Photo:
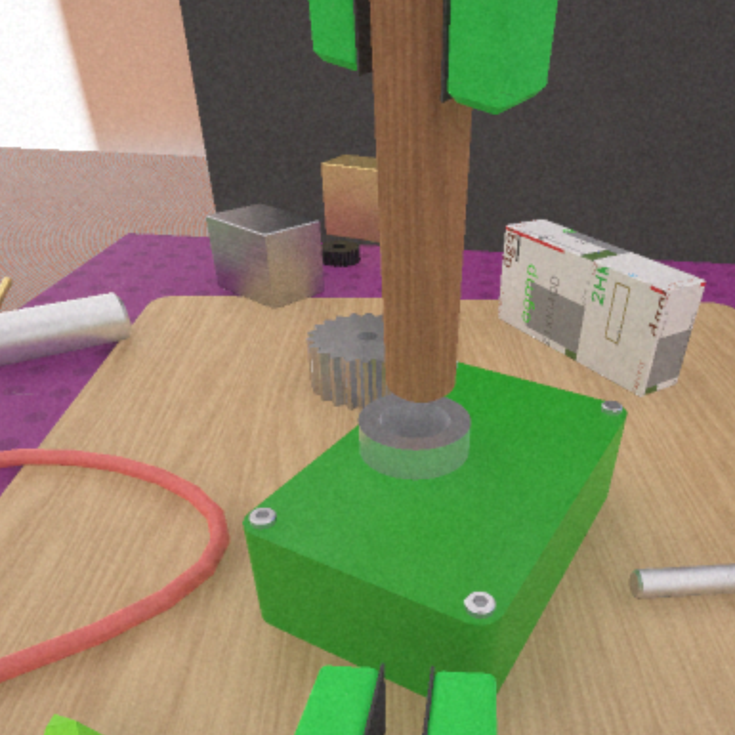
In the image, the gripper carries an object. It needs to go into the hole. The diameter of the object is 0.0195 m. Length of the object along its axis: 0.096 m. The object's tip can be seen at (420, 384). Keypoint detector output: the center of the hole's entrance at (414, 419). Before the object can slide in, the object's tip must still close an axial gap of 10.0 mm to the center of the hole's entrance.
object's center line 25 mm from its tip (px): (421, 306)
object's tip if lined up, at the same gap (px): (415, 388)
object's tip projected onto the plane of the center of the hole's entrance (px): (420, 415)
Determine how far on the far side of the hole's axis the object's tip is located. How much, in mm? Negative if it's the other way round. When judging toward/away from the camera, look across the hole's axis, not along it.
1.9
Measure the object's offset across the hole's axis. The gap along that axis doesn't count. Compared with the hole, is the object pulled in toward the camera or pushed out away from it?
Pushed out
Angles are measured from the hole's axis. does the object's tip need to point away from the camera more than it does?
no
